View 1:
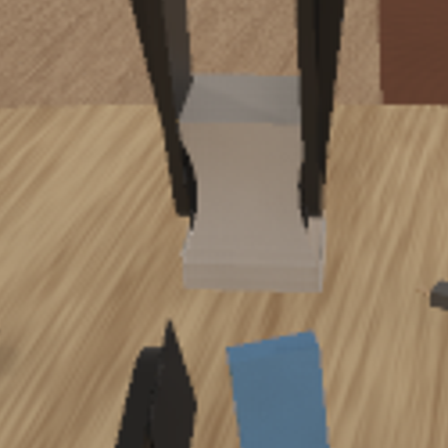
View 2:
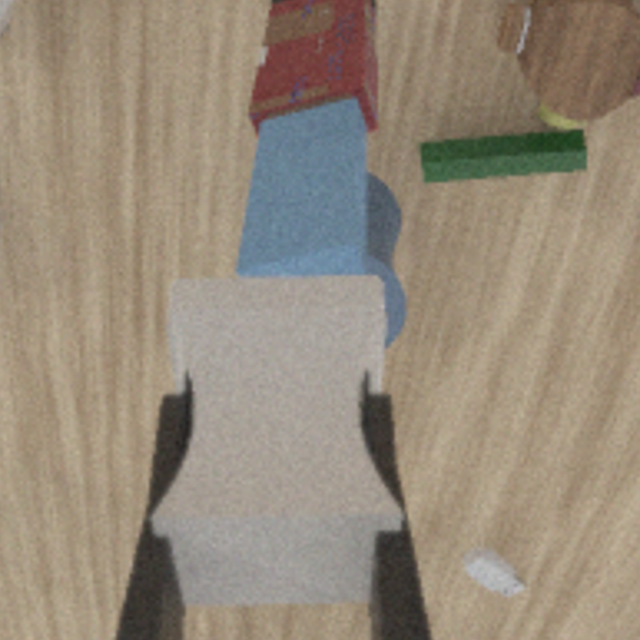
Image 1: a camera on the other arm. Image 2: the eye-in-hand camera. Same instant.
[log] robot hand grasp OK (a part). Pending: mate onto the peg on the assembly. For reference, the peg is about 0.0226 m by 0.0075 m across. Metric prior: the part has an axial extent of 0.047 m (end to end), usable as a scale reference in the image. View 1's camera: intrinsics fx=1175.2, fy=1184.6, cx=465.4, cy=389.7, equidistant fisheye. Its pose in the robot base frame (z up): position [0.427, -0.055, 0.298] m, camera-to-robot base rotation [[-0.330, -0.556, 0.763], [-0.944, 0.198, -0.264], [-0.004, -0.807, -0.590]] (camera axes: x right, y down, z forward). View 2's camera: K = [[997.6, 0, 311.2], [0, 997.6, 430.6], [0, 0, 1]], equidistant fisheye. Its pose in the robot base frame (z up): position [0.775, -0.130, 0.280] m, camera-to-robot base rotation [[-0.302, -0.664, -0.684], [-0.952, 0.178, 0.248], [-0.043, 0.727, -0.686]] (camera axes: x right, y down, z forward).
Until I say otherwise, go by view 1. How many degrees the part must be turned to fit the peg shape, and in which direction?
18° counterclockwise
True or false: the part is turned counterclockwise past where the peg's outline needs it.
False
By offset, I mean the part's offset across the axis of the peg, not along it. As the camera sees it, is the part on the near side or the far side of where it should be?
the far side
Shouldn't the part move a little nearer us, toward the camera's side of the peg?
Yes
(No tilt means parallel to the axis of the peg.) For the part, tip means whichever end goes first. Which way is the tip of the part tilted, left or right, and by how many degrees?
Left, 3 degrees
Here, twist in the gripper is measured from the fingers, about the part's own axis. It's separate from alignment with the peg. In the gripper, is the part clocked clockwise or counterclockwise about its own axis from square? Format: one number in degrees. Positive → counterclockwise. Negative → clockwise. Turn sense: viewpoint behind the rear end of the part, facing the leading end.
0
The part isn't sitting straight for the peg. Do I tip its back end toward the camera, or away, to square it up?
Away
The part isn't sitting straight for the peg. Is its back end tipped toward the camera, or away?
Toward
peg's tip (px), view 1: (272, 346)
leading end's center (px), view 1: (256, 269)
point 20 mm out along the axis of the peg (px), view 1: (264, 277)
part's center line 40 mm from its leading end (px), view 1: (250, 124)
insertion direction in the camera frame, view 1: [0.00, 0.81, 0.59]
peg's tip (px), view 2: (300, 272)
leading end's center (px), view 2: (277, 316)
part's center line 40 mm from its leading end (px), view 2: (278, 521)
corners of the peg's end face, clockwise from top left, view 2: (235, 270), (354, 242), (365, 275), (249, 300)
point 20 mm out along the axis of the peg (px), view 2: (294, 345)
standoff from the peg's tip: 19 mm
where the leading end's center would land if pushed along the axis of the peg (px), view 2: (284, 248)
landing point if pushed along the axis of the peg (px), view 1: (264, 334)
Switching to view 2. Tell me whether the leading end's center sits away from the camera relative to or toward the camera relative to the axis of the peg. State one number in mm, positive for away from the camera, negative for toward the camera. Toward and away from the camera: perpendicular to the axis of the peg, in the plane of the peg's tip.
-5
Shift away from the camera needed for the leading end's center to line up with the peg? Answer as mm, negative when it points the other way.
5
